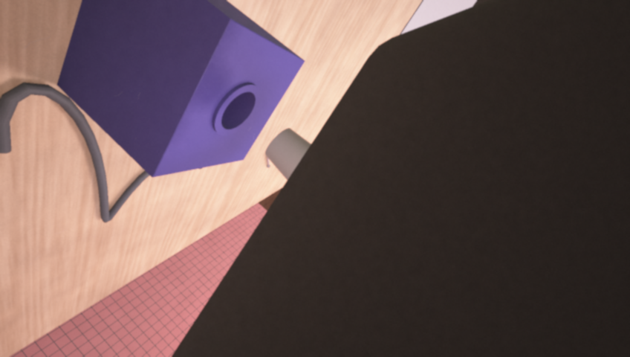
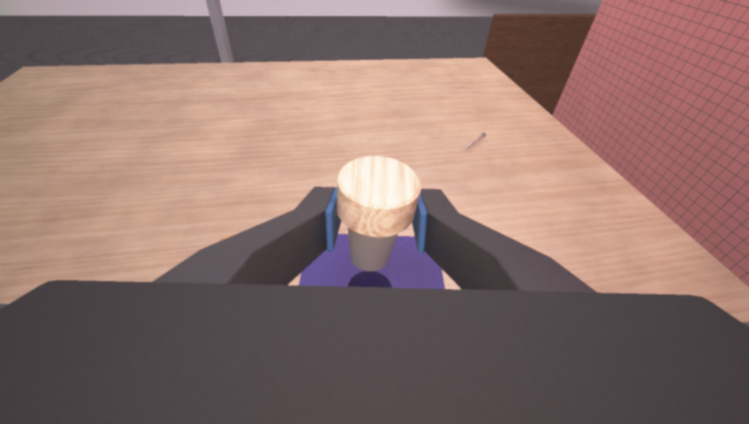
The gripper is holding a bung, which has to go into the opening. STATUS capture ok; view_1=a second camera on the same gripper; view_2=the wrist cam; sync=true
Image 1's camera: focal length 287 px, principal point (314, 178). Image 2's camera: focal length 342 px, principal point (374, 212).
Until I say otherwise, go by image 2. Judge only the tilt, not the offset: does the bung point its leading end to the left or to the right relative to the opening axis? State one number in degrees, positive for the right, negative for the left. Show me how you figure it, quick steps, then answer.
Leading end at (369, 255)
30 mm back along its center line: (376, 204)
If it were straight, that would be at (372, 205)
The difference has a component of 3.9 px to the right
At about 2.61 px/mm, that's 3.9 / 2.61 = 1.5 mm
Its back end leans asin(1.5 / 30) = 3° that way, so its leading end points to the left
=> -3
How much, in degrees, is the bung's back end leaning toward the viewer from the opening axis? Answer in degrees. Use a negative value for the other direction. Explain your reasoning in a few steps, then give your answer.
If it were straight, the bung would be seen about 40° from end-on
It's seen about 40° from end-on
Its back end leans 40 - 40 = 0°
=> 0
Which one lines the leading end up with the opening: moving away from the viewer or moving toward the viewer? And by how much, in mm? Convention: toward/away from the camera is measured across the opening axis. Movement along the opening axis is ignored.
0.1 mm away
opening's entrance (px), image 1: (239, 111)
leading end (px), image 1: (278, 142)
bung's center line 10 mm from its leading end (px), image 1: (293, 156)
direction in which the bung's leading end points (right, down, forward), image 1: [-0.73, -0.68, 0.13]
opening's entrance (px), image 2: (369, 288)
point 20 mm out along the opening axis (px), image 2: (371, 263)
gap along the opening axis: 25.9 mm
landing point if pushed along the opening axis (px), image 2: (367, 288)
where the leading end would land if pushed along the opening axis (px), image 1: (240, 109)
